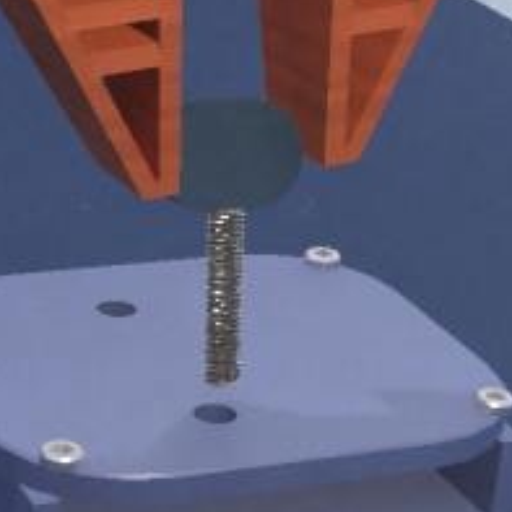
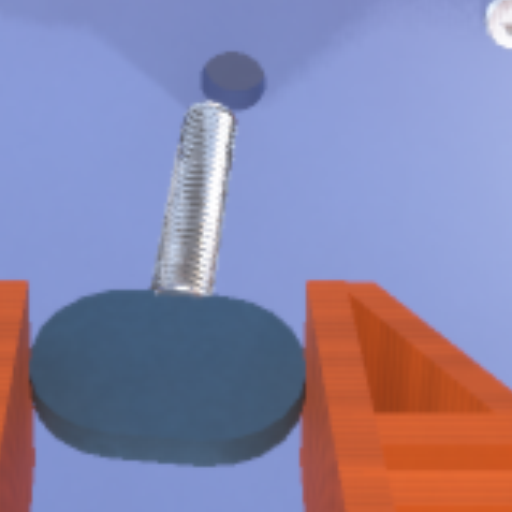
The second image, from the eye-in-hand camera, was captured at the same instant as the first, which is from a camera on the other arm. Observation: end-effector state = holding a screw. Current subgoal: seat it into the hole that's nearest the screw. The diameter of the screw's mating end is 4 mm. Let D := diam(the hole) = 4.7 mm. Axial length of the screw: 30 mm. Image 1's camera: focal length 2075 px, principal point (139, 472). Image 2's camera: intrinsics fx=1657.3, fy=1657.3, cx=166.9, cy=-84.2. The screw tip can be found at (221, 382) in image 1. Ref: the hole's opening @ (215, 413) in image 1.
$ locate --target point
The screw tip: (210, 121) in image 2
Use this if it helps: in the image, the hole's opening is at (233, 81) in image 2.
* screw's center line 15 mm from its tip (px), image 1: (225, 243)
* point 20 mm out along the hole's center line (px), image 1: (231, 238)
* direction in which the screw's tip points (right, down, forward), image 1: [-0.01, 0.96, 0.28]
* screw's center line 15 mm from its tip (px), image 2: (185, 267)
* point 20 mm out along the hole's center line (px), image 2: (211, 220)
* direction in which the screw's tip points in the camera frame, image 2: [0.13, -0.51, 0.85]
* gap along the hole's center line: 2.6 mm
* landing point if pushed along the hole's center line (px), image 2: (213, 105)
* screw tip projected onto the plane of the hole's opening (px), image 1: (219, 404)

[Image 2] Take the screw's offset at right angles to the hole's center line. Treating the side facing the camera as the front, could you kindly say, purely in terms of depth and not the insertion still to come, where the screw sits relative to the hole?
Behind it

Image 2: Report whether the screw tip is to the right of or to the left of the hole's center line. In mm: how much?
1.1 mm left

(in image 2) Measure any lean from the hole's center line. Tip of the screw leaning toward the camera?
Yes

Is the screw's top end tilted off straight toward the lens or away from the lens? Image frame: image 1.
Away from the lens, 11 degrees.

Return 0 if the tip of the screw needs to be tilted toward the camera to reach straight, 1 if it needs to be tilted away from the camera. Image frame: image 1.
1

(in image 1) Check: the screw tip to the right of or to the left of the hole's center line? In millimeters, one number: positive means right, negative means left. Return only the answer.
0.4
